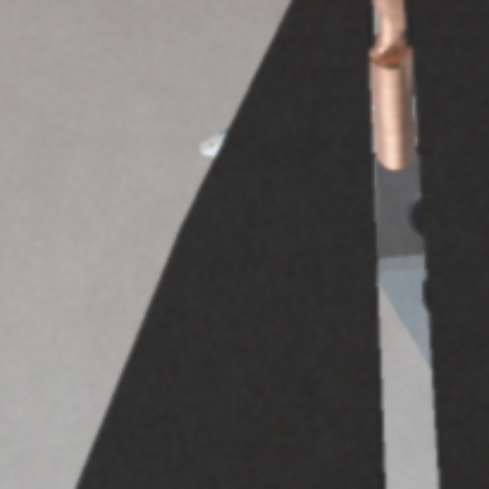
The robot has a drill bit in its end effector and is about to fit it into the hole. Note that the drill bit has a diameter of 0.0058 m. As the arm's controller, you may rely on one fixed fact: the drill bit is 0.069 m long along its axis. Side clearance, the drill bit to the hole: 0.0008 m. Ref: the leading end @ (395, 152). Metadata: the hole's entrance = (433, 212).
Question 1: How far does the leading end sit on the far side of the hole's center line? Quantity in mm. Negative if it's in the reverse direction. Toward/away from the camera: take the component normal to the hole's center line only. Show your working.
Leading end at (395, 152), hole at (433, 212)
Gap along the axis ≈ 19.1 mm
Pushed straight in, it lands at (419, 204)
Its miss has a component of 13.1 px further from the camera
Scale that way ≈ 5.91 px/mm
Offset = 13.1 / 5.91 = 2.2 mm
So: +2.2
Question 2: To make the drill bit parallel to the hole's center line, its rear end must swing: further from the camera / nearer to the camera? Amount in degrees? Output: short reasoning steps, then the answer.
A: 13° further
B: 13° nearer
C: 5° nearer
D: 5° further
Leading end at (395, 152)
30 mm back along its center line: (390, 51)
If it were straight, that would be at (348, 48)
The difference has a component of 18.1 px nearer to the camera
At about 6.55 px/mm, that's 18.1 / 6.55 = 2.8 mm
Its rear end leans asin(2.8 / 30) = 5° that way, so its leading end points further from the camera
So: D
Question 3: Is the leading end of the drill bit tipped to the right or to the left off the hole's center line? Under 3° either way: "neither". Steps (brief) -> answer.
Leading end at (395, 152)
30 mm back along its center line: (390, 51)
If it were straight, that would be at (348, 48)
The difference has a component of 37.5 px to the right
At about 7.72 px/mm, that's 37.5 / 7.72 = 4.9 mm
Its rear end leans asin(4.9 / 30) = 9° that way, so its leading end points to the left
So: Left
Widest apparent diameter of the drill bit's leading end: 31 px
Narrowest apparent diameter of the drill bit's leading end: 29 px
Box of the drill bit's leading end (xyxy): [380, 137, 411, 167]
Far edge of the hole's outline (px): (424, 192)
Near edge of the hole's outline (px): (442, 233)
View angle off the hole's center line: 25°
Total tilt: 11°
